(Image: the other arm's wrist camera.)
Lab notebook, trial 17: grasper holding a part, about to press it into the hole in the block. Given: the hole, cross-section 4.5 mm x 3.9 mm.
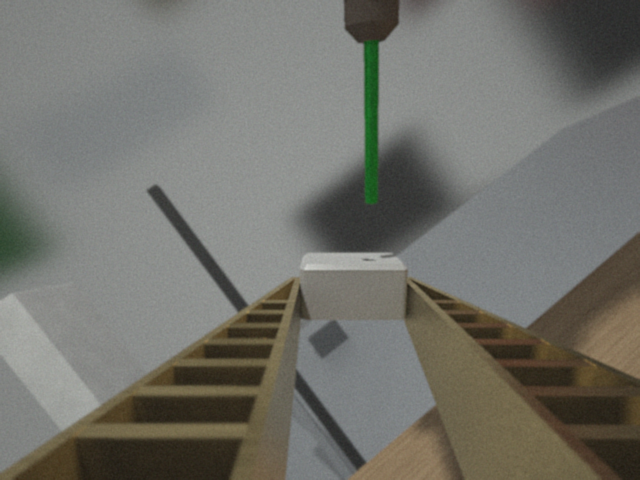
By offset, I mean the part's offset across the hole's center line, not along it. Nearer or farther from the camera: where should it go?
farther
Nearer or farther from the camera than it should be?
nearer
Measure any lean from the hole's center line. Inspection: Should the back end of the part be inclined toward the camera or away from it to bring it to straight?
The back end should be inclined 13° away from the camera.
